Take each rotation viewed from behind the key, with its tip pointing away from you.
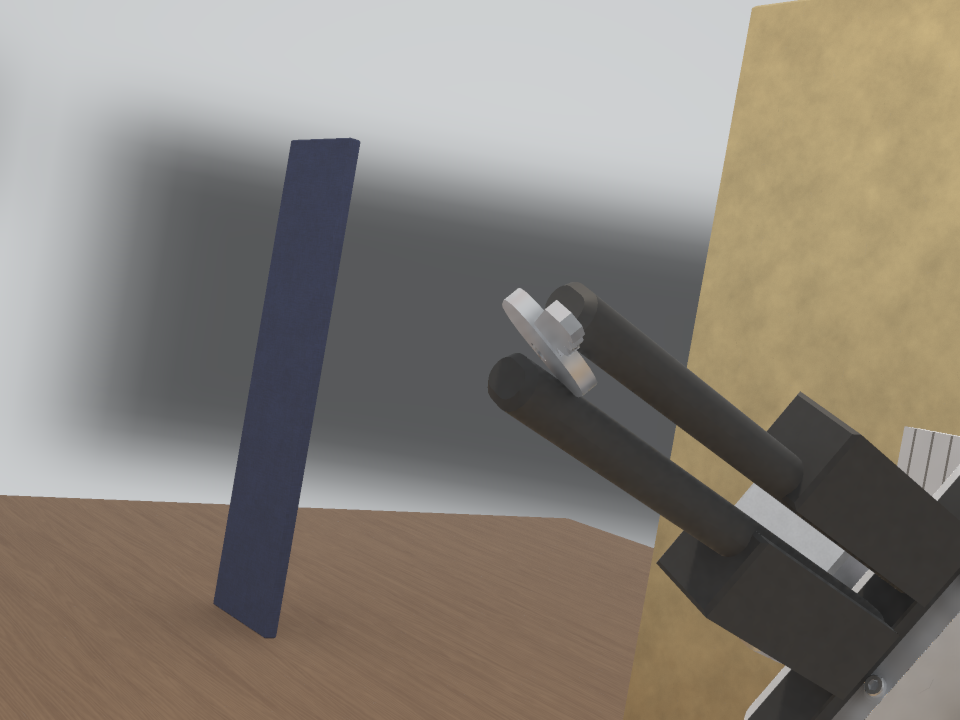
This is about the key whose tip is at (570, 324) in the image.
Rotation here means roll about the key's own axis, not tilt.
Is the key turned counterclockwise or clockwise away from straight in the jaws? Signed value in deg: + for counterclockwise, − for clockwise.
12
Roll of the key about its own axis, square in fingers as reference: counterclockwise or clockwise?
Counterclockwise
